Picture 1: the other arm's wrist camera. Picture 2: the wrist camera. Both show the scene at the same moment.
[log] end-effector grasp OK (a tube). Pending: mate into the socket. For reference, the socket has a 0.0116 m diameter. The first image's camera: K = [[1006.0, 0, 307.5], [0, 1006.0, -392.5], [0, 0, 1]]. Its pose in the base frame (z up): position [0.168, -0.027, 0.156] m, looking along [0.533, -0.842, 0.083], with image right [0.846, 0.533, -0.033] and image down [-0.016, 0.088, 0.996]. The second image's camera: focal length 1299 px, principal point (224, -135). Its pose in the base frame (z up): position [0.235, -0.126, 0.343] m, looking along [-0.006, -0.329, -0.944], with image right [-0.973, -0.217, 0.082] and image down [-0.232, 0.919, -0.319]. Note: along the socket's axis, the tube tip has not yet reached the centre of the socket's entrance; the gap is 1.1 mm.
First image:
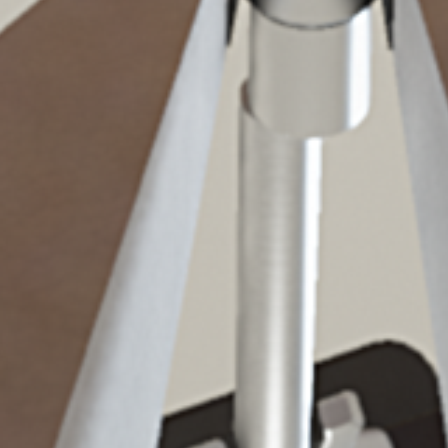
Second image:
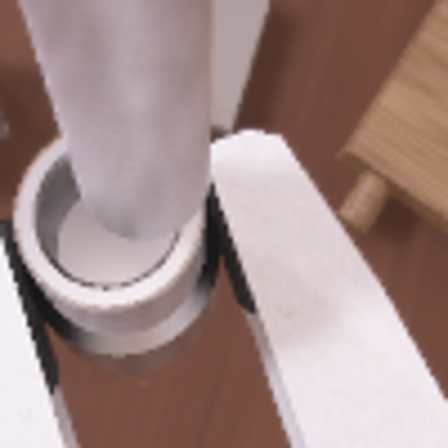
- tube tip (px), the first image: (280, 93)
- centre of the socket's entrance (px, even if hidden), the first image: (308, 97)
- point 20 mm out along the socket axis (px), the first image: (306, 222)
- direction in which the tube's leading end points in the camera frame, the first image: [0.03, -0.96, -0.28]
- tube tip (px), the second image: (144, 172)
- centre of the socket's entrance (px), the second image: (108, 211)
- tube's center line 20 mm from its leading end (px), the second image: (132, 92)
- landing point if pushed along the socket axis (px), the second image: (144, 175)
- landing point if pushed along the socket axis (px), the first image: (280, 87)

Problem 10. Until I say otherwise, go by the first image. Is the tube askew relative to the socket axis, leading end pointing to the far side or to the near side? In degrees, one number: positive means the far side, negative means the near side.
-2.5

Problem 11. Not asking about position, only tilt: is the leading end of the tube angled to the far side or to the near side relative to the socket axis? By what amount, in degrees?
2.5° to the near side

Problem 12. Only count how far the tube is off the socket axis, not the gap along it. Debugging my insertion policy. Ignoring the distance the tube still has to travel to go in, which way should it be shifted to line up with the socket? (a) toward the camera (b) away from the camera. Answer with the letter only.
a

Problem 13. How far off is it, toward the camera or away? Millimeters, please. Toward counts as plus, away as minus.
-1.8 mm

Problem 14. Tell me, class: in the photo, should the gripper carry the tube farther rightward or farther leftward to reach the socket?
It should carry it farther rightward.

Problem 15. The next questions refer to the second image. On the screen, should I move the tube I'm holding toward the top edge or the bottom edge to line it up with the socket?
bottom

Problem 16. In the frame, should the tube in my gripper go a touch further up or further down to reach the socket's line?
down
